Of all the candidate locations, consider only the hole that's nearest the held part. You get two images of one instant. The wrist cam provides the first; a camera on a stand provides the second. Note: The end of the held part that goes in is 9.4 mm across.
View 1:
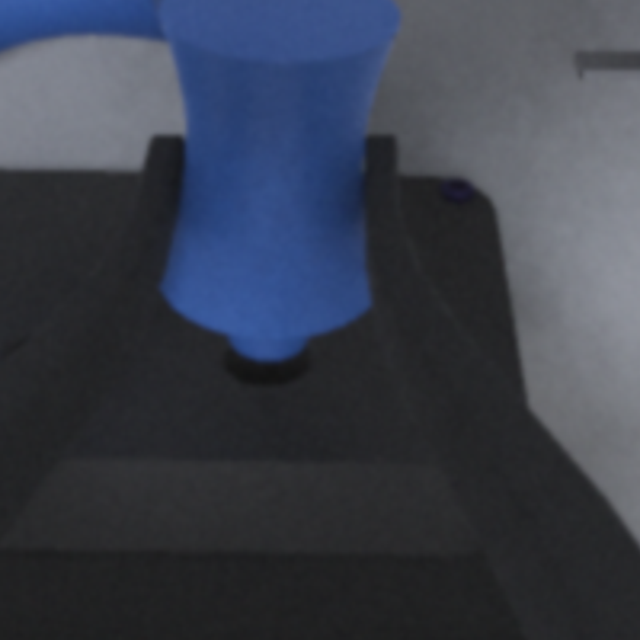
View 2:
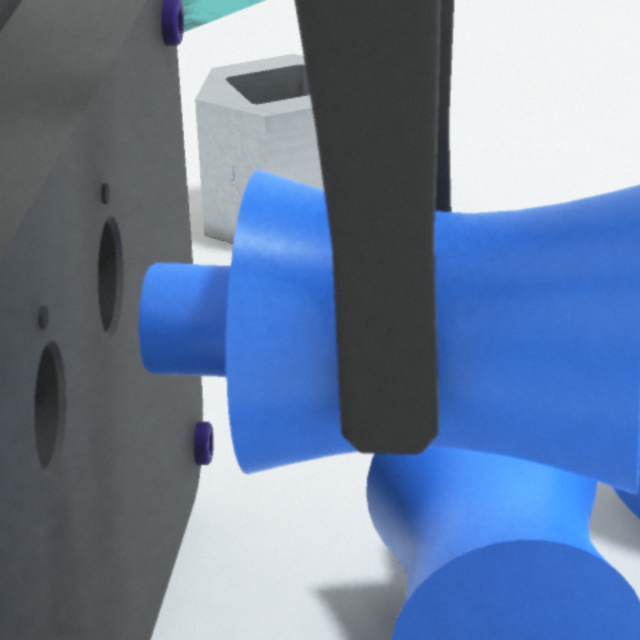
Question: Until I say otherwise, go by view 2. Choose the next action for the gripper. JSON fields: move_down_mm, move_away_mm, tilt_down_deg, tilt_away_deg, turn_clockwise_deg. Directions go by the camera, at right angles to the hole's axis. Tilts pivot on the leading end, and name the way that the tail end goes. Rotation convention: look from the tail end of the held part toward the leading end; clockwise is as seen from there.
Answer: {"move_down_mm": 7.8, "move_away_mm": 4.8, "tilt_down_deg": -2, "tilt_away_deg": 1, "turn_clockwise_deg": 0}

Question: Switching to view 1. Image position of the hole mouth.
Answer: (267, 355)

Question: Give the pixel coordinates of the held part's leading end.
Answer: (268, 336)

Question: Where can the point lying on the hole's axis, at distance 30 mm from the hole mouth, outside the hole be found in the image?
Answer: (266, 143)

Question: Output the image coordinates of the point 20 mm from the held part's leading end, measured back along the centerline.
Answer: (274, 185)

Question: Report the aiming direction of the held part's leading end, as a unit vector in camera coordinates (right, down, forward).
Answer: [-0.05, 0.93, 0.36]

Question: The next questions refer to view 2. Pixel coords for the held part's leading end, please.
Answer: (150, 318)

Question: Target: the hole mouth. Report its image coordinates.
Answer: (50, 408)

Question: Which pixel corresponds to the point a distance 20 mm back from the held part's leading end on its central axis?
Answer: (386, 327)

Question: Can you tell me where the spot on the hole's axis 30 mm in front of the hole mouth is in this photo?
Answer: (394, 414)

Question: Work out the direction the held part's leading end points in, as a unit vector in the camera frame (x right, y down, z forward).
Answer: [-0.99, -0.05, 0.16]

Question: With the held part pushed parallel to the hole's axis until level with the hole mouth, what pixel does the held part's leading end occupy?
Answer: (38, 316)

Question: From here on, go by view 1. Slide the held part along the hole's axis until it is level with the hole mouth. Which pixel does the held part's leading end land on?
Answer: (268, 404)
